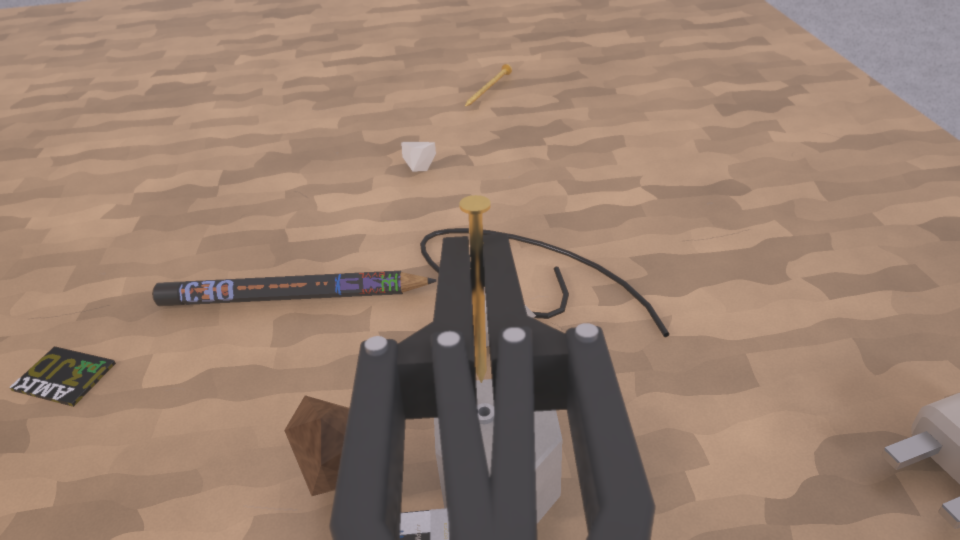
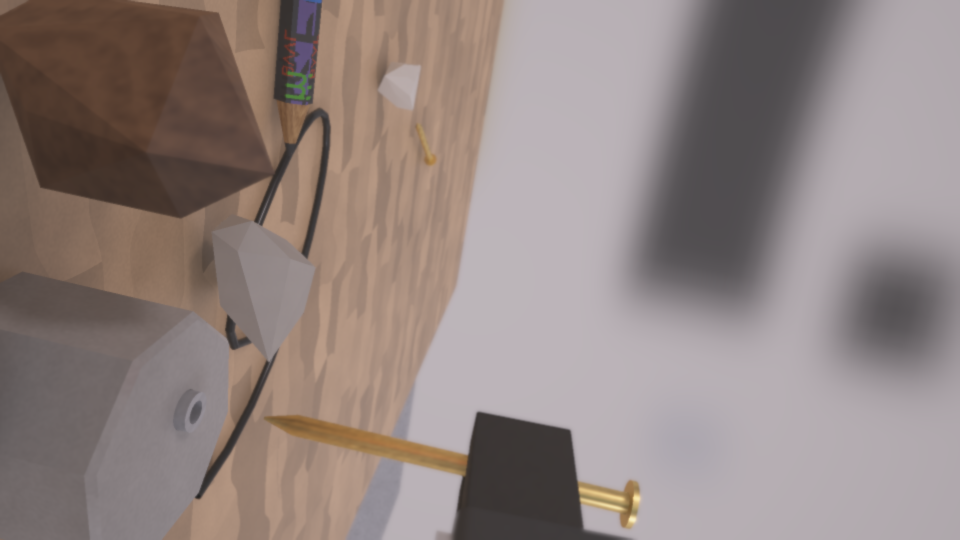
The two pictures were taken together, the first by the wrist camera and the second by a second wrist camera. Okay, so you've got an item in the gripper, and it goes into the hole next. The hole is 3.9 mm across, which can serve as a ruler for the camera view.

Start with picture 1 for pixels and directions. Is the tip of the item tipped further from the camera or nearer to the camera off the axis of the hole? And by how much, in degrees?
Nearer, 3.0°
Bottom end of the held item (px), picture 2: [264, 417]
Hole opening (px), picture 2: [195, 412]
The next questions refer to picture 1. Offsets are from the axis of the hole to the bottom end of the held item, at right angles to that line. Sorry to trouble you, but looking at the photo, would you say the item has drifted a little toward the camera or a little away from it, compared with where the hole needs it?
away
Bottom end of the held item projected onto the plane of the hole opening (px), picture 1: [483, 405]
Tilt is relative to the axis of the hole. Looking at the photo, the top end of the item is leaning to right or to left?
right
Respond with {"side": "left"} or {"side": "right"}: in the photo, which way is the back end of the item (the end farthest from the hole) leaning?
{"side": "right"}
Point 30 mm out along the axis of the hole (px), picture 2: [372, 455]
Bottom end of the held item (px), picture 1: [481, 382]
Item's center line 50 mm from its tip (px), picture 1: [476, 244]
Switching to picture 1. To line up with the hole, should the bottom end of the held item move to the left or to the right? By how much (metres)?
Right, 0.0002 m
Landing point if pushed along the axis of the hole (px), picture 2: [203, 403]
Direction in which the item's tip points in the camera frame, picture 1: [0.03, 0.80, 0.59]
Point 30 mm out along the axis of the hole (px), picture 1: [478, 342]
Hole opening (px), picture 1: [484, 411]
